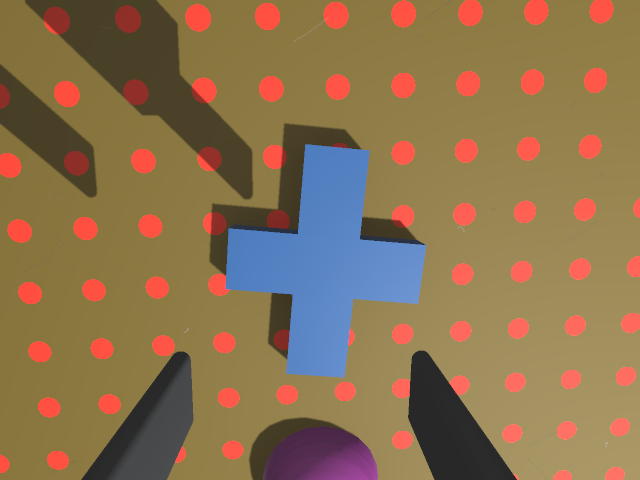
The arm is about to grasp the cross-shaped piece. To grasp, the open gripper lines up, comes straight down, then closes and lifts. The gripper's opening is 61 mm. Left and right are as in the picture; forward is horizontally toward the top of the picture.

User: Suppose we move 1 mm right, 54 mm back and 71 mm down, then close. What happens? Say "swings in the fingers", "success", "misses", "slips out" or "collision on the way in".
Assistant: misses

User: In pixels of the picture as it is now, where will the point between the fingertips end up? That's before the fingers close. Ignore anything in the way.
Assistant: (306, 408)

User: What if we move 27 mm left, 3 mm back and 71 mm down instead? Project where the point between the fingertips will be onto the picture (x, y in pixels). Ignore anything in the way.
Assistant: (246, 311)

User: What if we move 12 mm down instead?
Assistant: (302, 365)
